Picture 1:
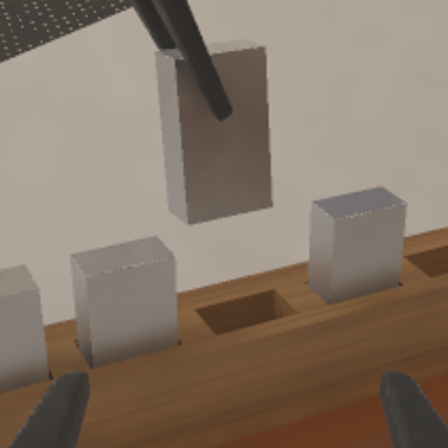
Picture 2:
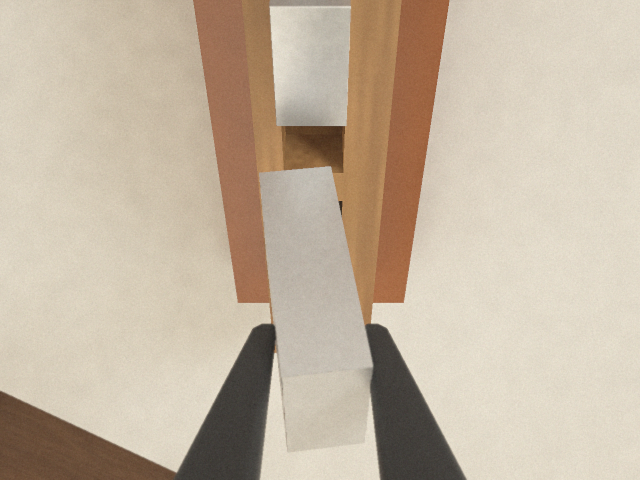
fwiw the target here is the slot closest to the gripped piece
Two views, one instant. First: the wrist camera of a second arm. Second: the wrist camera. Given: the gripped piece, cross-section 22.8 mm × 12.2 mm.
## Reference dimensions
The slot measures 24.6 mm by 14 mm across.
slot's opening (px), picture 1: (246, 311)
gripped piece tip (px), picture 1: (220, 209)
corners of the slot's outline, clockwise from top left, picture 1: (194, 309), (274, 289), (298, 313), (216, 335)
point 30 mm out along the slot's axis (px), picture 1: (247, 212)
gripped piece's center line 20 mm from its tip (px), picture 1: (215, 130)
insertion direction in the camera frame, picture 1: [0.00, 0.87, 0.49]
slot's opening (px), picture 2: (313, 132)
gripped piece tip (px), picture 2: (296, 215)
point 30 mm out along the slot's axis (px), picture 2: (312, 232)
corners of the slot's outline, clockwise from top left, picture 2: (279, 86), (346, 86), (343, 172), (283, 172)
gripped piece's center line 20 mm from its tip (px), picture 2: (310, 304)
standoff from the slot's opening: 33.9 mm
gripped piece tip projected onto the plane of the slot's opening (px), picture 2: (300, 100)
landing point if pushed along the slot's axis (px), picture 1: (221, 324)
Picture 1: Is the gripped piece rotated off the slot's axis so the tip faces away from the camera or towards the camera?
towards
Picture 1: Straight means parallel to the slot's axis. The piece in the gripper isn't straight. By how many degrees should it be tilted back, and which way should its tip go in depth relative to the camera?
7°, tip away from the camera
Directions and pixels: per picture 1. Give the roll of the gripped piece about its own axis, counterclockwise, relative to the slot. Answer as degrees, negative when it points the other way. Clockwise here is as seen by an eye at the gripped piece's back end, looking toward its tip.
0
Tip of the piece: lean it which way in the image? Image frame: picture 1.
Left
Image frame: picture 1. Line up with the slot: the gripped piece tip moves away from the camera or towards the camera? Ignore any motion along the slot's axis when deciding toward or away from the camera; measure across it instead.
away
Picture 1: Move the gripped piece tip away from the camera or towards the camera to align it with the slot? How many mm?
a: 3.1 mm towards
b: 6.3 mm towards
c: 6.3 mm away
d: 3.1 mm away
c
